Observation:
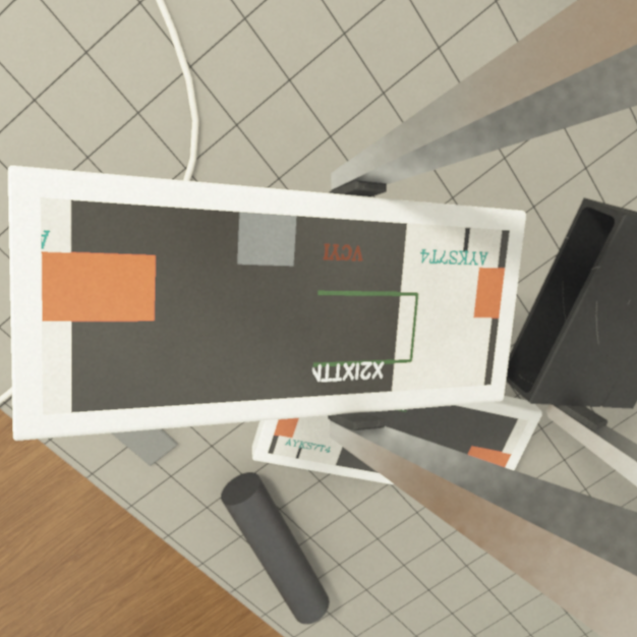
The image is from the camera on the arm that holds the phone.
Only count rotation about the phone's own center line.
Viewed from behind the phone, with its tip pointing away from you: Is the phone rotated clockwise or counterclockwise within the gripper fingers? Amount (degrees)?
clockwise, 9°

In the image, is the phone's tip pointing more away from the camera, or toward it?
away

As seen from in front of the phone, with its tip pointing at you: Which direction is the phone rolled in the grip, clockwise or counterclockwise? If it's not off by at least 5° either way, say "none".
counterclockwise
